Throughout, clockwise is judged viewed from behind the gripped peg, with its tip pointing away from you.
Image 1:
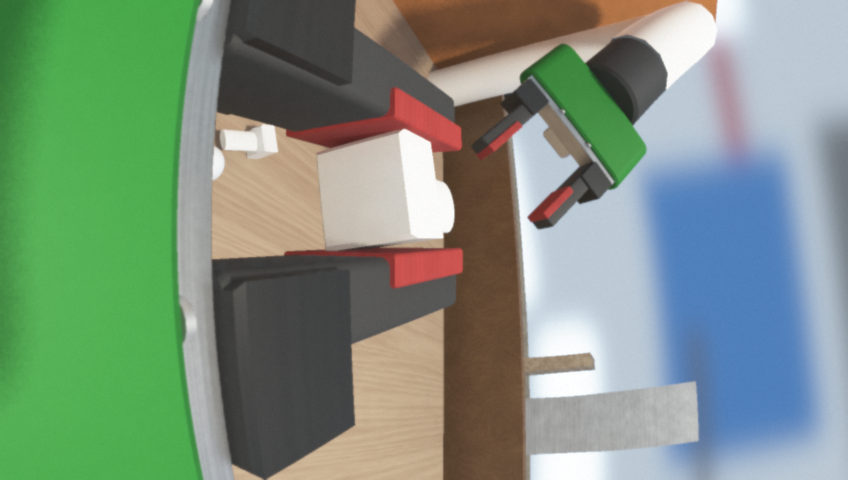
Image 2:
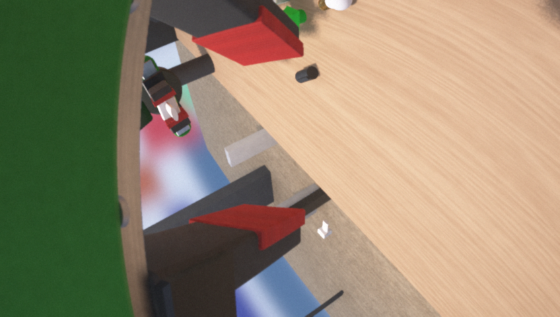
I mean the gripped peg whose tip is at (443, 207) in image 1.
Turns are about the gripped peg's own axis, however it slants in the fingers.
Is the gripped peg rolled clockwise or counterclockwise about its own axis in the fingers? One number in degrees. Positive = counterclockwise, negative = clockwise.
8
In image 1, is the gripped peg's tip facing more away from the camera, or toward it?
away
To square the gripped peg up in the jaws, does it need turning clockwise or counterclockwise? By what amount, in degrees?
clockwise, 8°
